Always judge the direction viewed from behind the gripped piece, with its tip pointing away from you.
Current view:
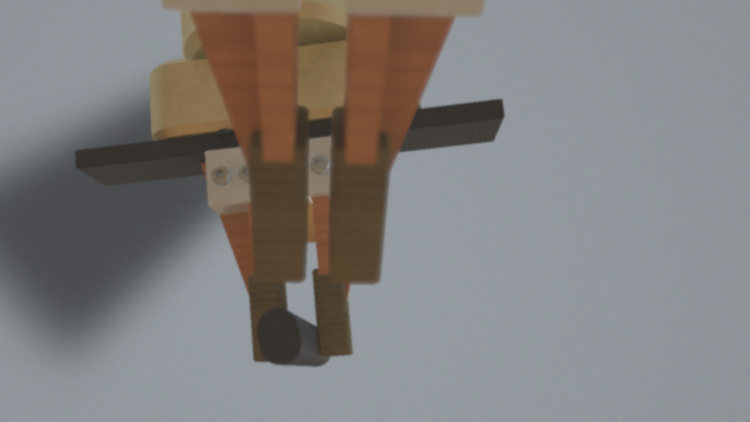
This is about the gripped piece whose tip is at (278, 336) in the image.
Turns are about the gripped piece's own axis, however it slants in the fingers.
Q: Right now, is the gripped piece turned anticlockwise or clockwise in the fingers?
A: Clockwise

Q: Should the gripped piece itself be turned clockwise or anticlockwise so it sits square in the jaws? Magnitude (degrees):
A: Anticlockwise, 6°
